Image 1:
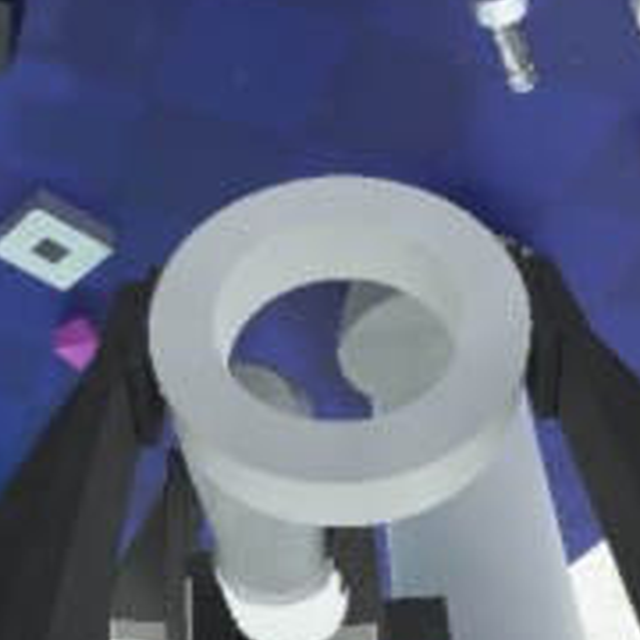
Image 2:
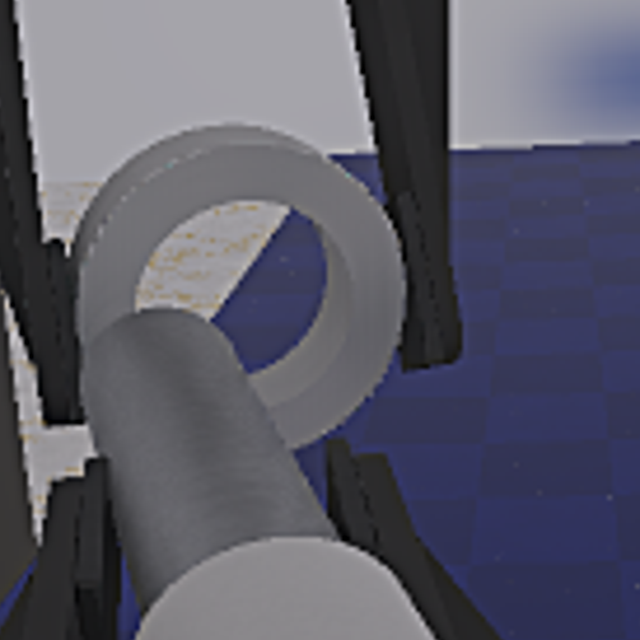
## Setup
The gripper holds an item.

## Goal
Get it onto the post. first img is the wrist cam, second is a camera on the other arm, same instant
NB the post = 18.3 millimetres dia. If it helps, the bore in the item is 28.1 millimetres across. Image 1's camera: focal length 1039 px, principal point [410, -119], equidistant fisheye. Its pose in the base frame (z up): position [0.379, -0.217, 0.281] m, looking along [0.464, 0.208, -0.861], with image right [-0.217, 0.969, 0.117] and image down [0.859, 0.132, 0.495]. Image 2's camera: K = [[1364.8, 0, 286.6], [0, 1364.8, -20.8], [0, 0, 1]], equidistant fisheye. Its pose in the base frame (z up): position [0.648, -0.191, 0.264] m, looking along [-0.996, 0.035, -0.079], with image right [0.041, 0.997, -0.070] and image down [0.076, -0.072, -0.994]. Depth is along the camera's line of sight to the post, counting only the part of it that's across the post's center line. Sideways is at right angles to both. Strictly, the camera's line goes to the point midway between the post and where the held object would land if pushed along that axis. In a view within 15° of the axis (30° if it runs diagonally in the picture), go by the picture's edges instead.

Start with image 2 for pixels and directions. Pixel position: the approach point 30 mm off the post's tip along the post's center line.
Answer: [121, 285]
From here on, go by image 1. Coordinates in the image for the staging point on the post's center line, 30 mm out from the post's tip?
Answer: [213, 285]
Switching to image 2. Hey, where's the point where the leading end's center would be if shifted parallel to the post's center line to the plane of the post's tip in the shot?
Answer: [269, 346]
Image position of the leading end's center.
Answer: [246, 309]
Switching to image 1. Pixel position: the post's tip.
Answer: [241, 409]
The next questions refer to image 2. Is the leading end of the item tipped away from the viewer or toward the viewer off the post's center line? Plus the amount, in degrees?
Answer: 2 degrees toward
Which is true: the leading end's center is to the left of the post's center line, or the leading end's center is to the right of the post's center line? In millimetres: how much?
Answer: 13 mm right
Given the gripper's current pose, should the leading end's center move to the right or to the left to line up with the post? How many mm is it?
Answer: 13 mm left
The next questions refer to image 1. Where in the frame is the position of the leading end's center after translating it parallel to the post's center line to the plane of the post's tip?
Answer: [345, 413]
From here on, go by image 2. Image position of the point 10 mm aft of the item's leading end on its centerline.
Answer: [228, 285]
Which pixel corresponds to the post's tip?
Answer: [156, 373]
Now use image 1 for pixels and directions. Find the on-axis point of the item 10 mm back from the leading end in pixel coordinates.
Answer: [339, 323]
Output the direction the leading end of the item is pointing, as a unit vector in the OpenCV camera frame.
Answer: [-0.01, 0.85, 0.52]
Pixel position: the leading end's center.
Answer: [342, 368]
